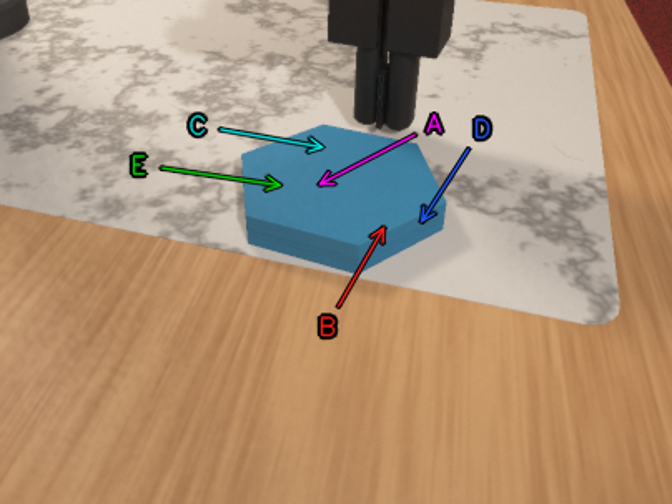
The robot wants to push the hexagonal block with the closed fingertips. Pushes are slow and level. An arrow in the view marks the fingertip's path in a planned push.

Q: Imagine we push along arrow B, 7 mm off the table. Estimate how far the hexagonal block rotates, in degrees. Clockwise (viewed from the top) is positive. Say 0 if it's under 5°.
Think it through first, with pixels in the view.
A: The push goes from (338, 306) to (383, 228).
In the view, it goes mostly up.
The center of mass is at (338, 190).
The push's line passes right of the center of mass.
Pushing up, right of the center of mass, turns it counterclockwise.
Answer: -18
